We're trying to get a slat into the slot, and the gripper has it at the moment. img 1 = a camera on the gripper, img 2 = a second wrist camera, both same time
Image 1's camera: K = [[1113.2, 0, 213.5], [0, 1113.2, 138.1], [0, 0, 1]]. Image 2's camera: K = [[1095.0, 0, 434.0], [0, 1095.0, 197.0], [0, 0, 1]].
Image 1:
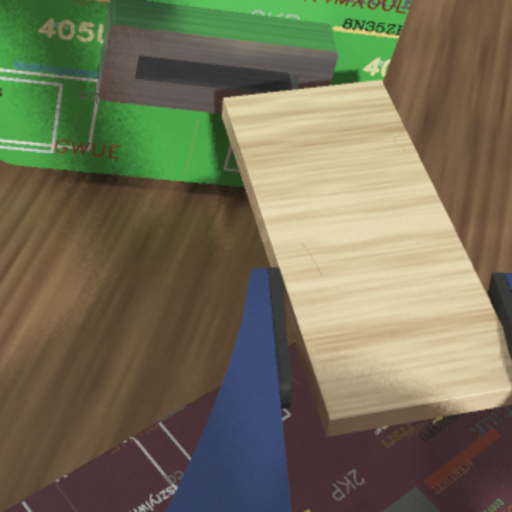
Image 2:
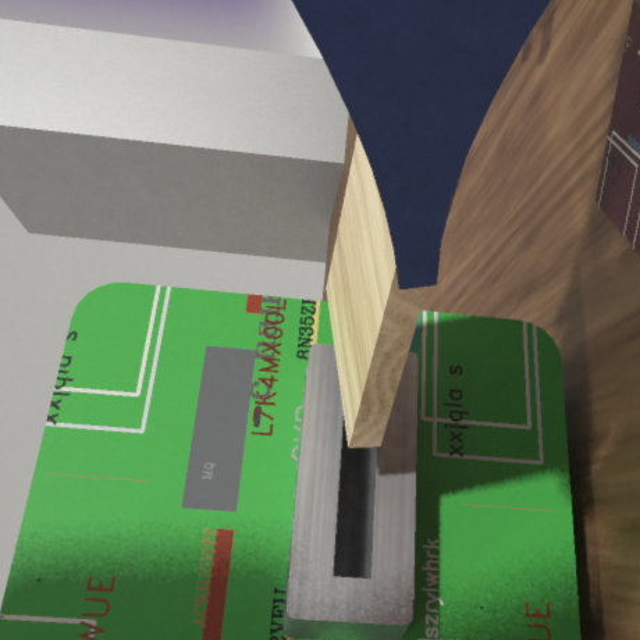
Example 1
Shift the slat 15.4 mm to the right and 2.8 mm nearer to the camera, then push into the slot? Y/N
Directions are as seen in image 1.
No. That move goes the wrong way. Swing the slat's back end 8° to the left and 5° nearer to the camera, pivoting on its tip. Turn it 9° clockwise, as seen from its back end. Move the slat 15.4 mm to the left and 2.8 mm nearer to the camera. Then guide it straight in.
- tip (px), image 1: (301, 97)
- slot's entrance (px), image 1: (218, 76)
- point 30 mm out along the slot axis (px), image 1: (230, 180)
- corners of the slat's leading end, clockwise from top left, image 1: (223, 97), (381, 79), (377, 97), (221, 116)
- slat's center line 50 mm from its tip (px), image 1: (385, 302)
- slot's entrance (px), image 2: (357, 474)
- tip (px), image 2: (351, 363)
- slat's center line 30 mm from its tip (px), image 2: (382, 233)
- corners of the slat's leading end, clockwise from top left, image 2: (326, 288), (354, 288), (380, 447), (348, 448)
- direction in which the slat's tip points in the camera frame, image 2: [-0.20, 0.71, 0.68]
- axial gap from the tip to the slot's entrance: 7.1 mm
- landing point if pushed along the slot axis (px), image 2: (346, 384)
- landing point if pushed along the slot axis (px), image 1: (297, 74)
